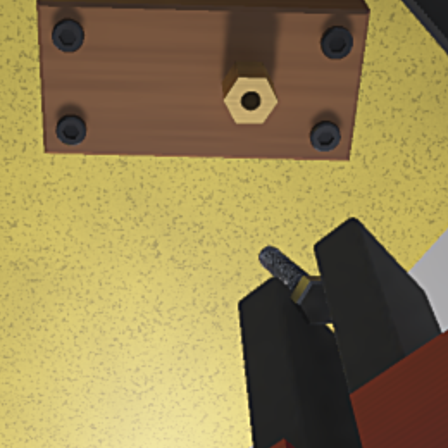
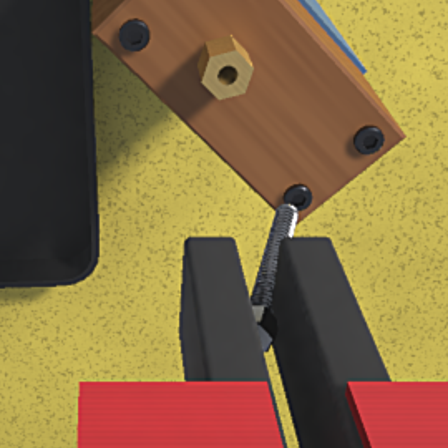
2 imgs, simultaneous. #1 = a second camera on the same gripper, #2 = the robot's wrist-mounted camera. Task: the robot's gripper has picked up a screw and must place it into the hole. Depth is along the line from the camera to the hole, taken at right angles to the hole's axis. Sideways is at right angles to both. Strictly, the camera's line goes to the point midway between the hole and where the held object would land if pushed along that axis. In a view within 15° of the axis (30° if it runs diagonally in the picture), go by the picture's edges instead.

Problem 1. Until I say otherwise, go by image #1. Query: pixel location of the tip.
(269, 256)
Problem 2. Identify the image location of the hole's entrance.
(250, 100)
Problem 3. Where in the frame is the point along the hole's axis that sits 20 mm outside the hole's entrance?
(259, 147)
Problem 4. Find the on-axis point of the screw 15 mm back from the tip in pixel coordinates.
(298, 282)
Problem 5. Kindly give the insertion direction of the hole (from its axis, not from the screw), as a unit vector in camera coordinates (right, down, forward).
[0.00, -0.55, 0.84]
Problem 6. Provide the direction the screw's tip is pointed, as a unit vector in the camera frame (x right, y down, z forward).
[-0.12, -0.25, 0.96]
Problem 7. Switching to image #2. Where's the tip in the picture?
(287, 212)
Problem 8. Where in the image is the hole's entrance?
(227, 75)
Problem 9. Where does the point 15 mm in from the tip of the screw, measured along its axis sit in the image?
(266, 284)
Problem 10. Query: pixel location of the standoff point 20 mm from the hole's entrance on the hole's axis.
(242, 118)
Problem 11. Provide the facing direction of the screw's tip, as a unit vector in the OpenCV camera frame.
[0.31, -0.64, 0.71]
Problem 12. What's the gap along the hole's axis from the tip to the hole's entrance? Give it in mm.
51.9 mm
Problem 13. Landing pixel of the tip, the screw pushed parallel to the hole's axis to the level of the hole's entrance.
(236, 75)
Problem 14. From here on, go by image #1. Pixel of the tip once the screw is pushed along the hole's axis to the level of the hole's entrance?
(243, 107)
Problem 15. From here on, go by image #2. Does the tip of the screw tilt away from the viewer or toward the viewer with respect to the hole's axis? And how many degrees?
1° toward
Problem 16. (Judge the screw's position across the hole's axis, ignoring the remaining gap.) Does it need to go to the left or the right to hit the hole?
left
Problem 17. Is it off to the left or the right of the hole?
right
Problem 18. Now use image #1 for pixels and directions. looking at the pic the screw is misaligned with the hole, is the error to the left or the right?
to the left
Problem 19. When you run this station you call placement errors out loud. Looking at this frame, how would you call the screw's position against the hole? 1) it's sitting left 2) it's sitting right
1
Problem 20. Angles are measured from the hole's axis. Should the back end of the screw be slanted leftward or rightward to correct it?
It should be slanted leftward.
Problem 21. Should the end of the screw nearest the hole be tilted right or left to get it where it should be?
right
